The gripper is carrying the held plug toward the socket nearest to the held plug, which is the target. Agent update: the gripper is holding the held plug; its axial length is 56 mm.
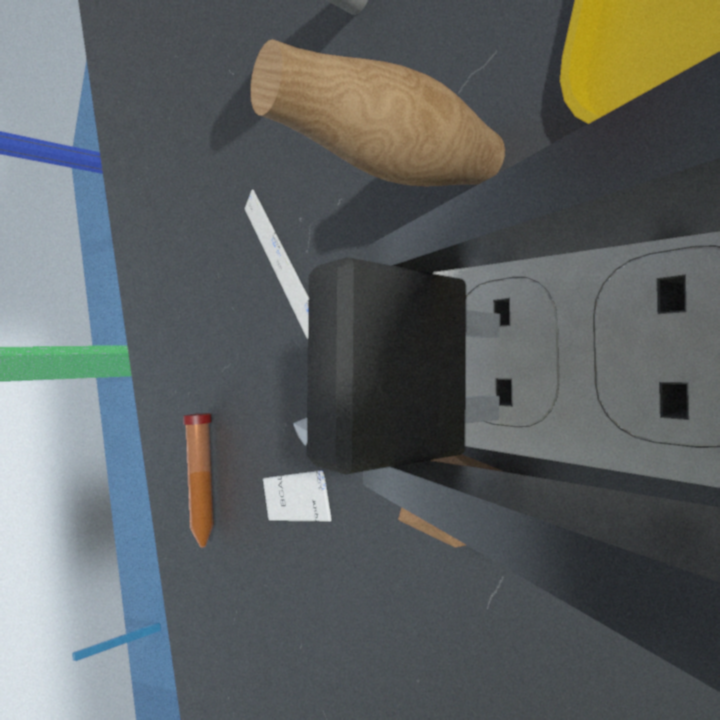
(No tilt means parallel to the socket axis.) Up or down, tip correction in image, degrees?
Up 2°

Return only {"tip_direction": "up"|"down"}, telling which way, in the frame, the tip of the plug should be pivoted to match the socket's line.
{"tip_direction": "up"}

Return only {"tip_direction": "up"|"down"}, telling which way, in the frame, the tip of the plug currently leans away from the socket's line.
{"tip_direction": "down"}

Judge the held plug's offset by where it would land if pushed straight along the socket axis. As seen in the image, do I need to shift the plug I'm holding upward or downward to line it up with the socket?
upward
